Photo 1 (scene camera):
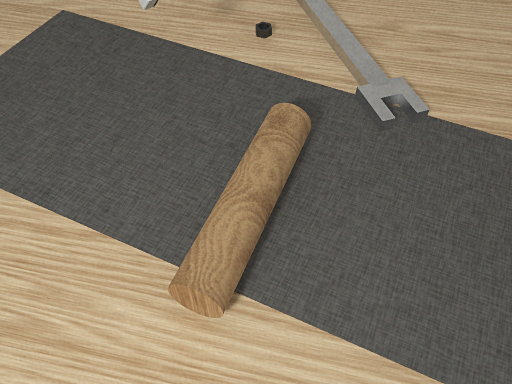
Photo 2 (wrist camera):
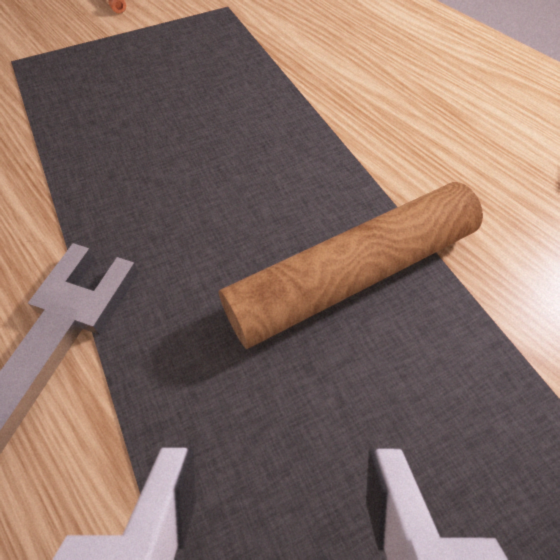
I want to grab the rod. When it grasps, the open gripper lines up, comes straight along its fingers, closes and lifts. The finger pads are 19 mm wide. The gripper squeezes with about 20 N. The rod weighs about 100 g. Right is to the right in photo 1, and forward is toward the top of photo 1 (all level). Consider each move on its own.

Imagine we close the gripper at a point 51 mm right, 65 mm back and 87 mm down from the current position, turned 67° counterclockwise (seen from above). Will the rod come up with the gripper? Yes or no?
No

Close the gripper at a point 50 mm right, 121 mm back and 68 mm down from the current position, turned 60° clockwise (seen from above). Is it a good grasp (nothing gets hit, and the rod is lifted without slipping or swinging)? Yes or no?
Yes

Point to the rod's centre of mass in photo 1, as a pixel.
[249, 197]

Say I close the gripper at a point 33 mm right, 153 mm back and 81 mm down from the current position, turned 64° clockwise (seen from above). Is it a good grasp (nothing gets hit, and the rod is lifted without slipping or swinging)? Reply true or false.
true

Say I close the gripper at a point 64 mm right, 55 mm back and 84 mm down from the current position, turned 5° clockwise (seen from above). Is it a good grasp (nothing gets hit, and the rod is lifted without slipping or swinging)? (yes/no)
no

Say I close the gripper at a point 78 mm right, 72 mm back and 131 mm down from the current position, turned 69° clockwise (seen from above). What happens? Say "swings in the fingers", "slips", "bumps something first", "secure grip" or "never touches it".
bumps something first

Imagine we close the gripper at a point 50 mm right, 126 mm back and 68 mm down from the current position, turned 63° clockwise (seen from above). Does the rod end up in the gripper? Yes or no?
Yes

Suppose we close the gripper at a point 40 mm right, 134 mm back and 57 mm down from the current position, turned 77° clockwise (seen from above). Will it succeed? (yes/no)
no

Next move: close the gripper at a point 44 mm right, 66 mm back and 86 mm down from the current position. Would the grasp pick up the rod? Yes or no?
No

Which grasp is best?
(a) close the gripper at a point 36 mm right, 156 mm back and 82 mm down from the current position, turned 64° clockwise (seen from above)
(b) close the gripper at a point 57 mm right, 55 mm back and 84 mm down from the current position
(a)

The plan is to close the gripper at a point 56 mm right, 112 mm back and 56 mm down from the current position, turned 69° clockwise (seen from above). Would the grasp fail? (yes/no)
yes
